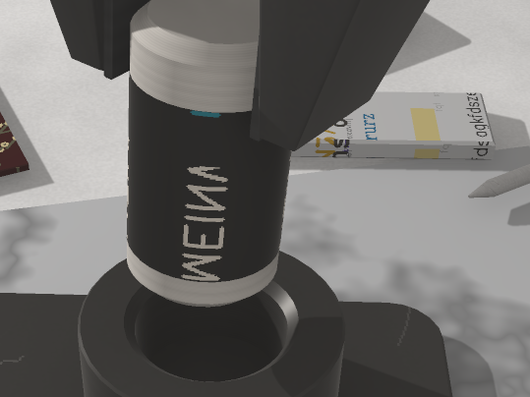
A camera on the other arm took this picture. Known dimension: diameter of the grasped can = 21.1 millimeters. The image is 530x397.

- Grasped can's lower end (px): (201, 269)
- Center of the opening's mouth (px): (211, 319)
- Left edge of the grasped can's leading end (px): (140, 266)
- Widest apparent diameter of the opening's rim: 154 px
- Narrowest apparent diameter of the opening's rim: 104 px
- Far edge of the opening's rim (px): (210, 269)
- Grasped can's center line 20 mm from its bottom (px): (209, 144)
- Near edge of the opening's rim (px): (211, 374)
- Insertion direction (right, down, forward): [0.01, 0.72, 0.70]
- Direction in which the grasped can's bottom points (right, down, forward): [-0.05, 0.76, 0.64]
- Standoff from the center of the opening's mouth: 0.0086 m
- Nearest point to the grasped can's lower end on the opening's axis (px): (211, 274)
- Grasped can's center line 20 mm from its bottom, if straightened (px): (200, 150)
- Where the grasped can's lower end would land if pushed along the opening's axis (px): (201, 314)

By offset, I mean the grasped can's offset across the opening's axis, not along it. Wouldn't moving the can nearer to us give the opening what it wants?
Yes

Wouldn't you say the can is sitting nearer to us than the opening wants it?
No

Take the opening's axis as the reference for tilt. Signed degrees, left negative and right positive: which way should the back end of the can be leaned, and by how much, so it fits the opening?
-3°

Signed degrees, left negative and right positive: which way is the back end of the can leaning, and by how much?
+3°

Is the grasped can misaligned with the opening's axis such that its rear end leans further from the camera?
Yes

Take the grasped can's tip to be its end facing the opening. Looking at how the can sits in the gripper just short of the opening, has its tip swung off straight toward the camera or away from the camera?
Its tip has swung 4° toward the camera.
